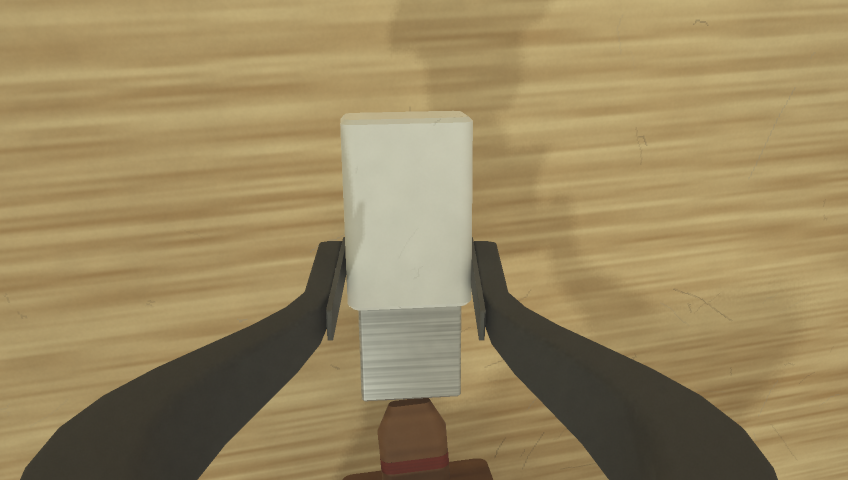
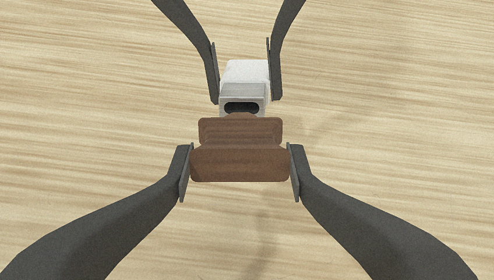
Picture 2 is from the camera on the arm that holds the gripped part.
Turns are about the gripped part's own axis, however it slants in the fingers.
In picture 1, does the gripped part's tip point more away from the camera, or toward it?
Toward
